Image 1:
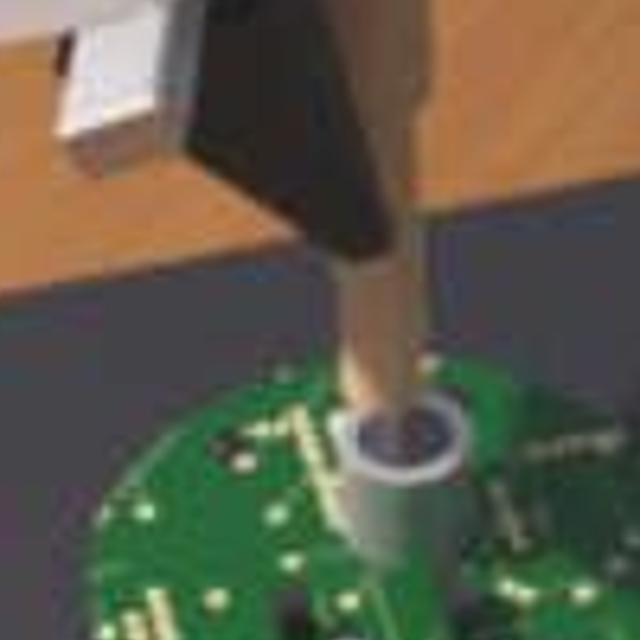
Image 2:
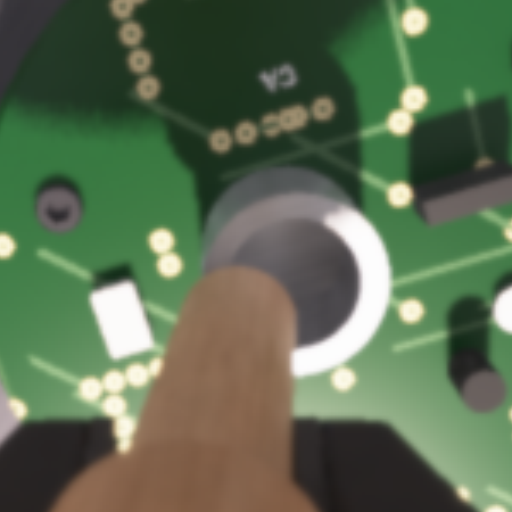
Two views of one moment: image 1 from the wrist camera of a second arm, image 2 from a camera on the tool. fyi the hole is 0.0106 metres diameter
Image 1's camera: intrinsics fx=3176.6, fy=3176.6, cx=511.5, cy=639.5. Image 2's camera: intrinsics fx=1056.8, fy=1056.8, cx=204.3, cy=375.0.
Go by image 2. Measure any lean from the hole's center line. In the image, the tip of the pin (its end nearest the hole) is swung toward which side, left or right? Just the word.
right
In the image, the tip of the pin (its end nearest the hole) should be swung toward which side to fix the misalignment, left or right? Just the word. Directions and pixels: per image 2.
left
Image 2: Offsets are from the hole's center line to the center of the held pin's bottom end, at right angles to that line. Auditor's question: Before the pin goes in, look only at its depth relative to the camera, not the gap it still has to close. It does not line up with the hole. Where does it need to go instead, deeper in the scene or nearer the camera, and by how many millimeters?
Nearer the camera, 1 mm
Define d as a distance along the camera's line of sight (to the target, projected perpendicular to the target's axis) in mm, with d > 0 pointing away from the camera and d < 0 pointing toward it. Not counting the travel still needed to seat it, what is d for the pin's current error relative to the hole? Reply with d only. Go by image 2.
1
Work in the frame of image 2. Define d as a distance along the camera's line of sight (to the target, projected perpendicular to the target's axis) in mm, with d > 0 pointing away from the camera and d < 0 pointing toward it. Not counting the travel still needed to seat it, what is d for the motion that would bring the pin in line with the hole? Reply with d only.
-1
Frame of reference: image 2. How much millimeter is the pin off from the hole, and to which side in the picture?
5 mm to the left
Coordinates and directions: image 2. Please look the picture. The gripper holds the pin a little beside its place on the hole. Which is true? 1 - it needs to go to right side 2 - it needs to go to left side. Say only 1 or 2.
1
